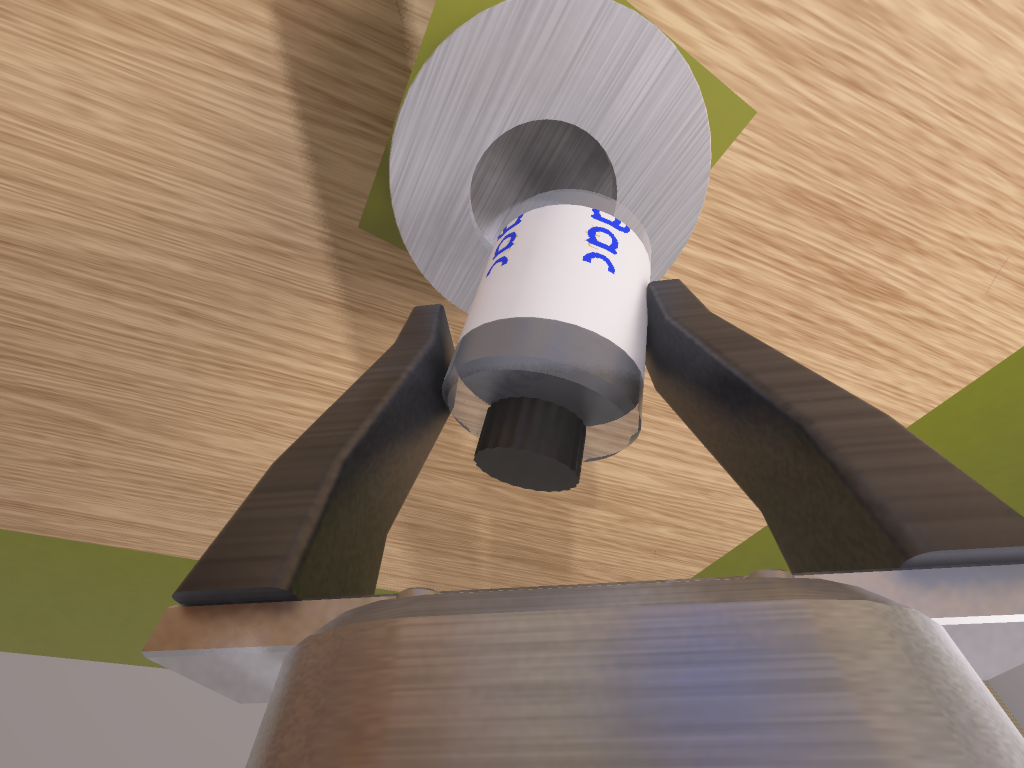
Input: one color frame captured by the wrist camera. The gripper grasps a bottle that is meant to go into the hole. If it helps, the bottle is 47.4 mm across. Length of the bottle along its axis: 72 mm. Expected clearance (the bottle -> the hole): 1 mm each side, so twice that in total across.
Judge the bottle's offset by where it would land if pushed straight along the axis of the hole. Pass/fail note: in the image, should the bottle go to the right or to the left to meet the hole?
To the left

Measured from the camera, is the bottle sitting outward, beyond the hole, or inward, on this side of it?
Outward

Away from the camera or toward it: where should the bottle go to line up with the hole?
Toward it

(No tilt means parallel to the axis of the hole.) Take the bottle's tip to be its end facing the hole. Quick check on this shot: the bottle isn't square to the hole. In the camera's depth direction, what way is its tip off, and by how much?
Toward the camera, 13°

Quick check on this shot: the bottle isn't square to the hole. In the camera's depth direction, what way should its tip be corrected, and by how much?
Away from the camera, 13°

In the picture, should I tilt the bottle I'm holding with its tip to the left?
Yes

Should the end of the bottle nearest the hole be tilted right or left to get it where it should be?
left
